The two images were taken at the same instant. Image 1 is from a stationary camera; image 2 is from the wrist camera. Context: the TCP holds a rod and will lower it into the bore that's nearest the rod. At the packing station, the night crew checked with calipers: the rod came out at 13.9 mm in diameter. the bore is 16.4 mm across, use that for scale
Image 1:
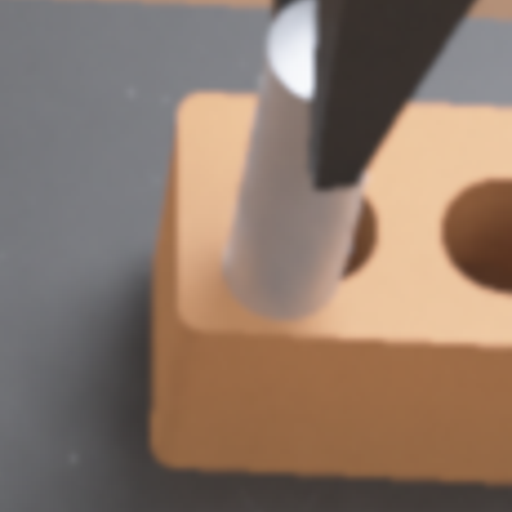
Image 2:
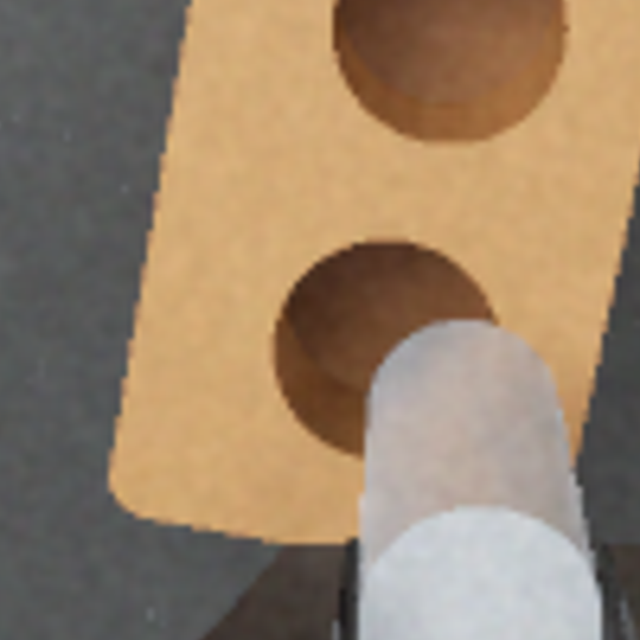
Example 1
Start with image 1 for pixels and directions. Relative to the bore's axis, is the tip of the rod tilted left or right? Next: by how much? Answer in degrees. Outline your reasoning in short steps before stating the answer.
Tip at [281, 270]
20 mm back along its center line: [303, 176]
If it were straight, that would be at [303, 176]
The difference has a component of 0.1 px right
At about 8.94 px/mm, that's 0.1 / 8.94 = 0.0 mm
Its tail end leans asin(0.0 / 20) = 0° that way
Answer: 0 degrees
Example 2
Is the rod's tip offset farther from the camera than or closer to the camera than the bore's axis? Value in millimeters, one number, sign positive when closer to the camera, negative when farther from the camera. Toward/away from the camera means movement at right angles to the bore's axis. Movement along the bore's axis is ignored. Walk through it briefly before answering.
Image 1: tip at [281, 270], bore at [310, 226]
Image 2: tip at [463, 413], bore at [386, 351]
Let g be the gap along the axis, d the offset away from image 1's camera, and s the offset to the right in image 1
s ≈ -2.0 mm
In image 1 it looks -5.7 mm out along the axis: 0.55 g + 0.84 d = -5.7
In image 2 it looks 5.7 mm across the axis (right is positive): -0.93 d + 0.36 s = 5.7
Solving: g = 0.2 mm, d = -6.9 mm
Answer: 6.9
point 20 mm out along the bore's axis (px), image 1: [333, 131]
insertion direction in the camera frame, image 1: [-0.05, 0.43, 0.90]
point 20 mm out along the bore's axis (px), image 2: [384, 427]
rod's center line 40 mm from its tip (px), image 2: [477, 597]
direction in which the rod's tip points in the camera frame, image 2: [0.00, -0.26, 0.97]
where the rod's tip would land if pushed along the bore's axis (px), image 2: [463, 412]
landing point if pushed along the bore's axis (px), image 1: [281, 270]
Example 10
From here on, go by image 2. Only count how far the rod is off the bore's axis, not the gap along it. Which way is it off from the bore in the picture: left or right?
Right
